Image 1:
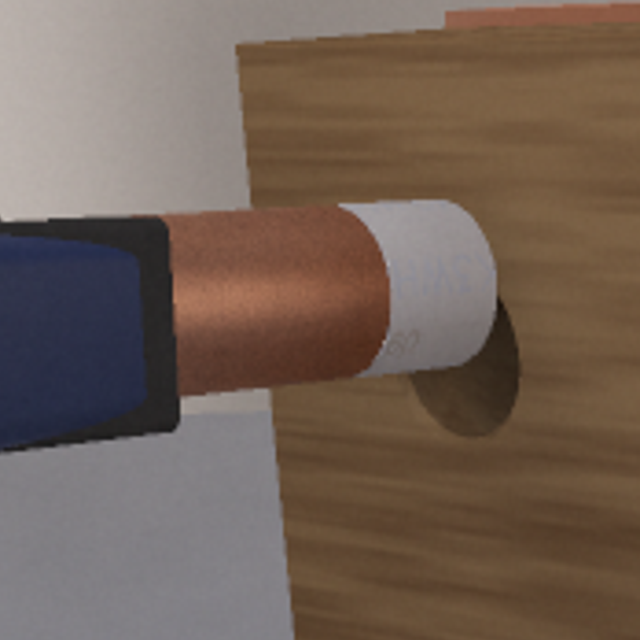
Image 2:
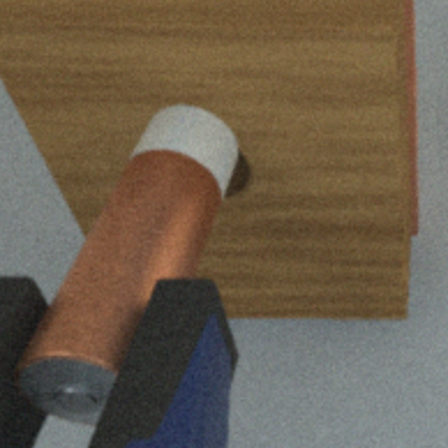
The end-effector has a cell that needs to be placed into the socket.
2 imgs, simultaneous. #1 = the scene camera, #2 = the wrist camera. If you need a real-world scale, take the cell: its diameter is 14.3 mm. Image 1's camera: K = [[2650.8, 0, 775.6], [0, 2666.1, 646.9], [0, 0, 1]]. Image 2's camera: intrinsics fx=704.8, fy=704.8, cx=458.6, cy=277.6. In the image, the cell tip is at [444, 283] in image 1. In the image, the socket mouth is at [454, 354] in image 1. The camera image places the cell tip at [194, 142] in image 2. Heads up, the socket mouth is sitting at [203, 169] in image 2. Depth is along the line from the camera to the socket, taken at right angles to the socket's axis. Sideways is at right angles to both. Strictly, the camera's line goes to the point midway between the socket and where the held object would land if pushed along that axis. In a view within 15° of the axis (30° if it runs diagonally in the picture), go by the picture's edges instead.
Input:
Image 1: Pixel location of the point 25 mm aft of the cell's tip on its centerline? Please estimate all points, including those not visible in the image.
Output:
[208, 303]
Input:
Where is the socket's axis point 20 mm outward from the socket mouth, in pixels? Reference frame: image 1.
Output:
[273, 389]
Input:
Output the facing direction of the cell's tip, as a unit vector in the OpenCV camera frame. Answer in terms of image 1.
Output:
[0.66, -0.16, 0.73]
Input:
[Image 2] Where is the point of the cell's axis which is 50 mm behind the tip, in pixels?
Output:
[80, 394]
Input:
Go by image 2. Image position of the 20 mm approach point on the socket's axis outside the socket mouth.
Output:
[173, 254]
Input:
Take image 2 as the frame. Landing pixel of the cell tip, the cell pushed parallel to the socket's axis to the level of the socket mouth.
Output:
[194, 140]
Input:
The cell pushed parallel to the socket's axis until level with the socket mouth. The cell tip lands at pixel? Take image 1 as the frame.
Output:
[449, 282]
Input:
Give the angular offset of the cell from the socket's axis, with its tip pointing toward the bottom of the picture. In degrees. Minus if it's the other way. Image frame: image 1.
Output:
3
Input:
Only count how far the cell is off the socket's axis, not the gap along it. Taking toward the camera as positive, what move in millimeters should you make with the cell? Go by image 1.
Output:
-1.1 mm
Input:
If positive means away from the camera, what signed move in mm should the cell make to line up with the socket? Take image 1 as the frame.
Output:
+1.1 mm
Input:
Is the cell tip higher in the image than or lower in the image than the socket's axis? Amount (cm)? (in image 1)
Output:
higher, 0.62 cm
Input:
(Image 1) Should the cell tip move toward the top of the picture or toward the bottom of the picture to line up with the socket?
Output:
down
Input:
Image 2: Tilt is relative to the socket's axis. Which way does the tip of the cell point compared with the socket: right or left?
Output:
Right
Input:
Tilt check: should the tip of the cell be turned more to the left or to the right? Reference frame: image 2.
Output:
left
